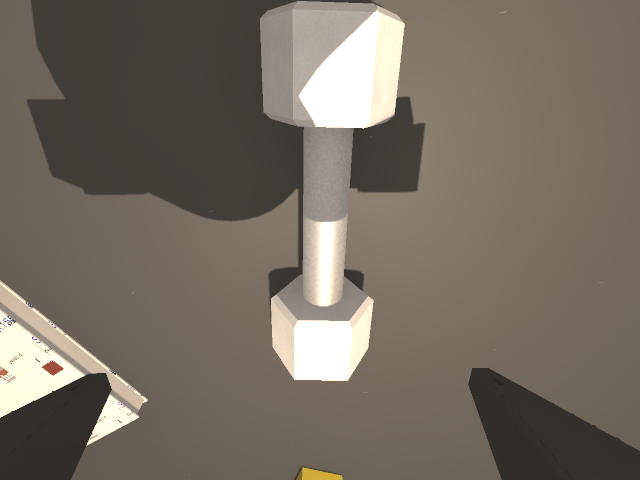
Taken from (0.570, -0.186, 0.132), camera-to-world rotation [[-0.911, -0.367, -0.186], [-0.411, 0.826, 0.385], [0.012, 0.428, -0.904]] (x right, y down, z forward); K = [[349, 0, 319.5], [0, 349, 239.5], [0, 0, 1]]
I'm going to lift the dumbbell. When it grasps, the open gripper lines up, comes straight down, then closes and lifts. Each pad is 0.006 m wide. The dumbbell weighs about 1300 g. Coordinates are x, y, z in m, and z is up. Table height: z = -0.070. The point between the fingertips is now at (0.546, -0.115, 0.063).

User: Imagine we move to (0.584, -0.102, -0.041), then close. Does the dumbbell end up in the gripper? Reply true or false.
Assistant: false
